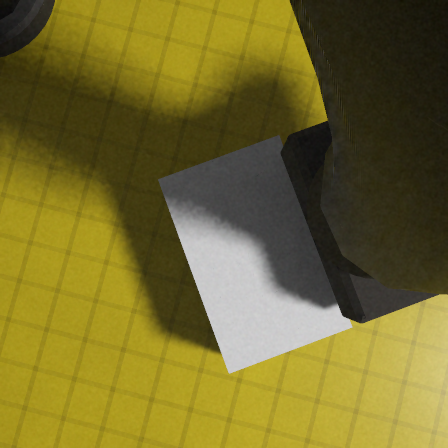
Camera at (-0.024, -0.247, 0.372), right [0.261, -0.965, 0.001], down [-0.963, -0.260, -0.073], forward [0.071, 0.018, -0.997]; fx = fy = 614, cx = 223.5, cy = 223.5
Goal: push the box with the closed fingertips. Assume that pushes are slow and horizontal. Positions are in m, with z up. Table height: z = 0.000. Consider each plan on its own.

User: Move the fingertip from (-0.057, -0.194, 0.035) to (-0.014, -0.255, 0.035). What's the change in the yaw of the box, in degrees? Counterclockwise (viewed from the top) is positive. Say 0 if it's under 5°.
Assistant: 0

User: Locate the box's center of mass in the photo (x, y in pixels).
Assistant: (251, 254)

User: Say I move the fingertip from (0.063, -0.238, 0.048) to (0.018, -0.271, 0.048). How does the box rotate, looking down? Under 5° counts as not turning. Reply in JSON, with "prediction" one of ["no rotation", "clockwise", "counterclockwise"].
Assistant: {"prediction": "clockwise"}

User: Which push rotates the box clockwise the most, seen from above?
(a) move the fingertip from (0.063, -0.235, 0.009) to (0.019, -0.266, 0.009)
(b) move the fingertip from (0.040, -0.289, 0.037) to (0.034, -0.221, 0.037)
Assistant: (a)

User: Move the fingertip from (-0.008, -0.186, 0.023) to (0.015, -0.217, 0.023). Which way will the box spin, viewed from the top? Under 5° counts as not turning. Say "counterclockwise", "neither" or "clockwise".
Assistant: clockwise

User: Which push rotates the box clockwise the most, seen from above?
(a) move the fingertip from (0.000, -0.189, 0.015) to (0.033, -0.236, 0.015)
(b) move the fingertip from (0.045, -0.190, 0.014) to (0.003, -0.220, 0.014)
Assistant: (a)

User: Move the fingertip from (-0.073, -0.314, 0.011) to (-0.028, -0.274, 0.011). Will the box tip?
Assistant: No

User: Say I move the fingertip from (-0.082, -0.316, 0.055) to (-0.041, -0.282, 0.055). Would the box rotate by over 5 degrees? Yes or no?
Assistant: No

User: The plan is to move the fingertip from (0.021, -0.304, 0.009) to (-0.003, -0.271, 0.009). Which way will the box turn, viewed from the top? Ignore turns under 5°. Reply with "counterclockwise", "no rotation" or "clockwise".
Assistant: no rotation
